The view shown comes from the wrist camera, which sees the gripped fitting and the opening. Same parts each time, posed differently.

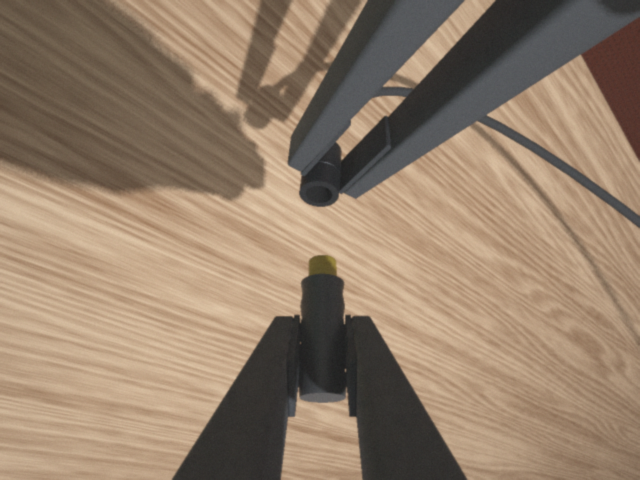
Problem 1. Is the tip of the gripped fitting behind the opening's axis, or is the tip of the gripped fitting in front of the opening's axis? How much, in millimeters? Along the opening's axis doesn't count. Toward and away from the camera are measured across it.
3 mm behind
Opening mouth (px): (319, 194)

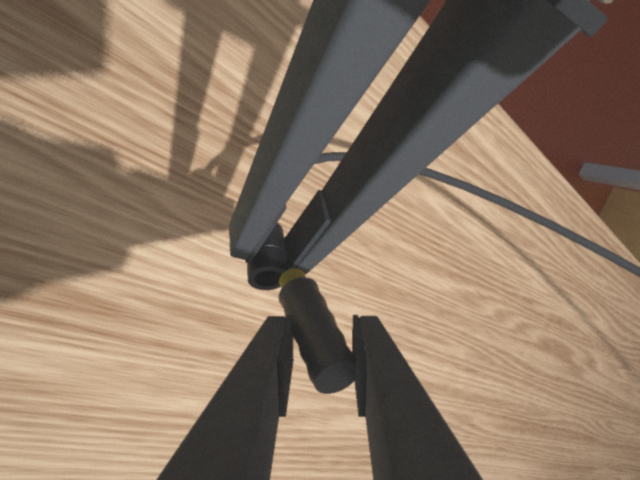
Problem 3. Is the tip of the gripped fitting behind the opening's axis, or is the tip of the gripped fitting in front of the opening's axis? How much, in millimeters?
1 mm in front
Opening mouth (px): (268, 278)

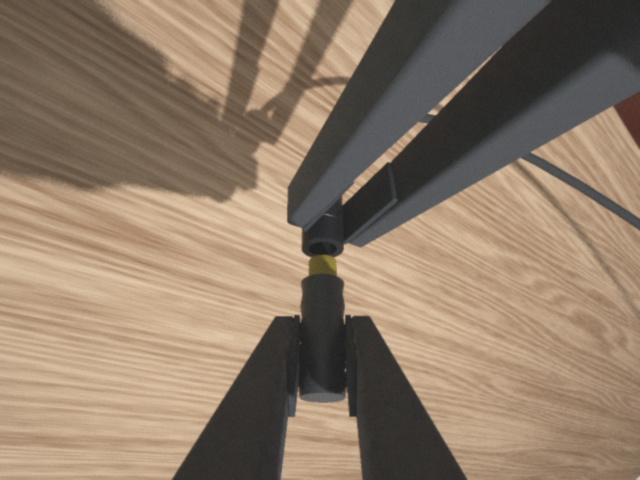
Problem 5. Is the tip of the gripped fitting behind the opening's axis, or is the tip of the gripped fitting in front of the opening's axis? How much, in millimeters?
0 mm
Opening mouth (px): (322, 249)
